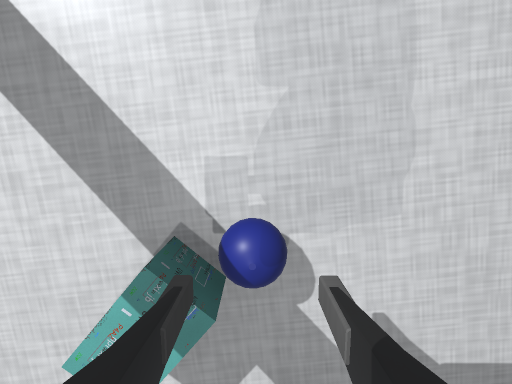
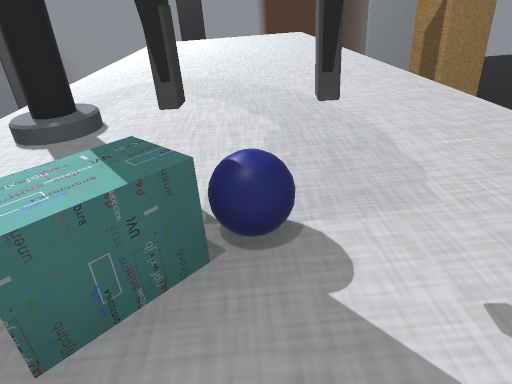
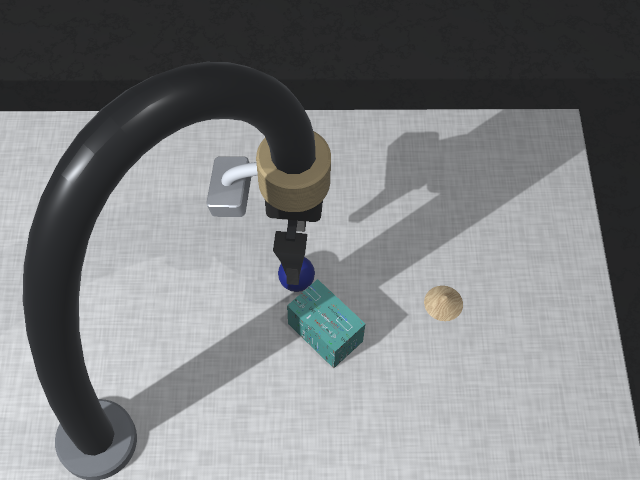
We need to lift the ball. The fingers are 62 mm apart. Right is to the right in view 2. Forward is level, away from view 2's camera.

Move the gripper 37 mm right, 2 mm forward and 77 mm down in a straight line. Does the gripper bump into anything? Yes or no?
Yes
